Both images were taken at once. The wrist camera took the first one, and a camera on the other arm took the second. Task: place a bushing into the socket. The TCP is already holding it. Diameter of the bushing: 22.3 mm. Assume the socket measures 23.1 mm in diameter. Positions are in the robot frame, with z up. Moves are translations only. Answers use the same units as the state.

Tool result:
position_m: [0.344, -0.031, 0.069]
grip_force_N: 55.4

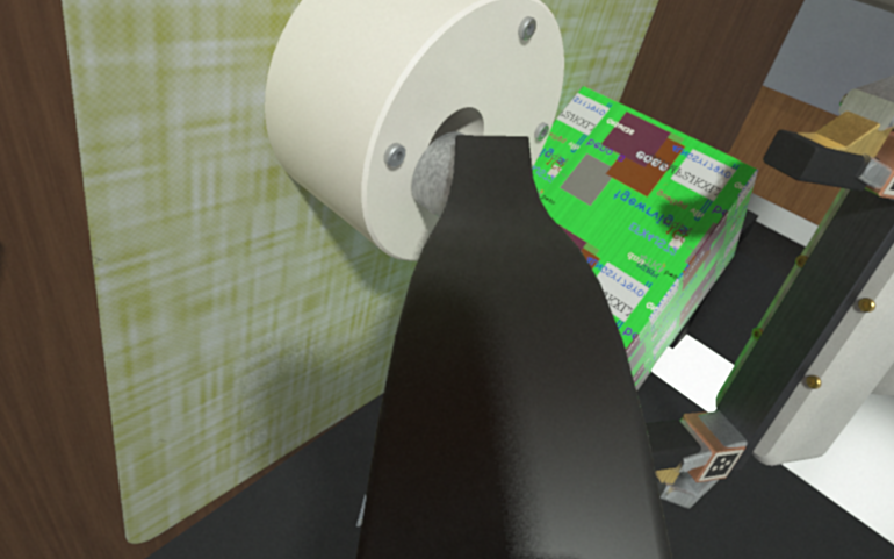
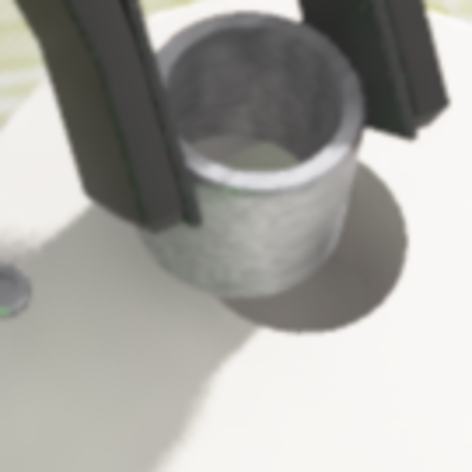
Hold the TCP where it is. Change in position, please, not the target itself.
[0.000, 0.000, 0.000]
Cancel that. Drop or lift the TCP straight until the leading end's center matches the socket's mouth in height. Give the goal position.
[0.344, -0.031, 0.068]
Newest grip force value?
55.4 N
